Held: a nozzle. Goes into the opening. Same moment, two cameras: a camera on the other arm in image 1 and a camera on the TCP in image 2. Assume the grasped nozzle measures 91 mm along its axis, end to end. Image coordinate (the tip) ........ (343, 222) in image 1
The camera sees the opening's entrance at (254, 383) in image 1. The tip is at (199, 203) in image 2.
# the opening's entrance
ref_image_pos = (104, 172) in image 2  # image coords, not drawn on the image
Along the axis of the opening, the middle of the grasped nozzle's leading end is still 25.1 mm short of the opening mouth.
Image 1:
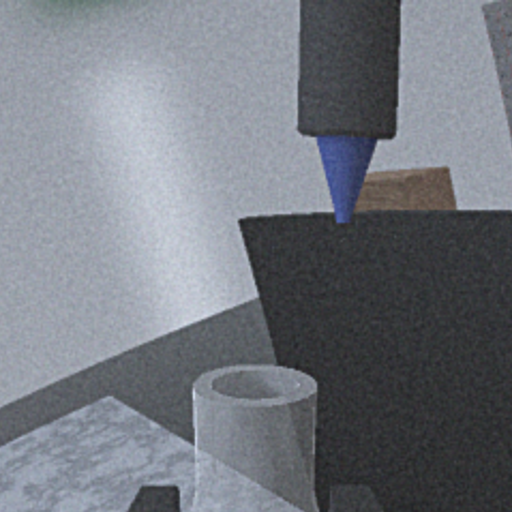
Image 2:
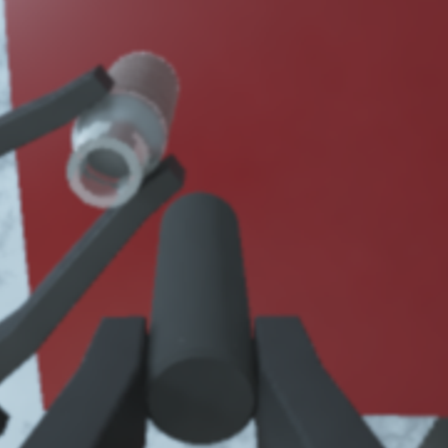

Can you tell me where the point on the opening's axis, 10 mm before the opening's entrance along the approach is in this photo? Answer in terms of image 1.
(254, 326)
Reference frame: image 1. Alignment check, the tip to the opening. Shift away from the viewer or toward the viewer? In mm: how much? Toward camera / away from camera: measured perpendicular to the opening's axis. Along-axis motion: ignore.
Toward, 23.0 mm
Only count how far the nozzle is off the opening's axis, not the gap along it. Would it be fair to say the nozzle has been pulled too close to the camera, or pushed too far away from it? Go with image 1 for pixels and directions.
pushed
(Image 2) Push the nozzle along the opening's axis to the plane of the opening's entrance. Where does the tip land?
(202, 173)
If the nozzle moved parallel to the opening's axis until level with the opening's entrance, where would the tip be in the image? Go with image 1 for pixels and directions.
(338, 347)
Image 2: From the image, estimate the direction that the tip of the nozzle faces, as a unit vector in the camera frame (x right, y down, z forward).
[0.01, -0.52, 0.85]
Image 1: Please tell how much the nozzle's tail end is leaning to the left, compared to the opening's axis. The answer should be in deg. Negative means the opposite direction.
-1
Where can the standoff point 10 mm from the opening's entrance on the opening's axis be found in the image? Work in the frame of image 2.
(99, 183)
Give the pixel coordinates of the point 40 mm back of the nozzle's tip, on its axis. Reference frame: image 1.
(350, 17)
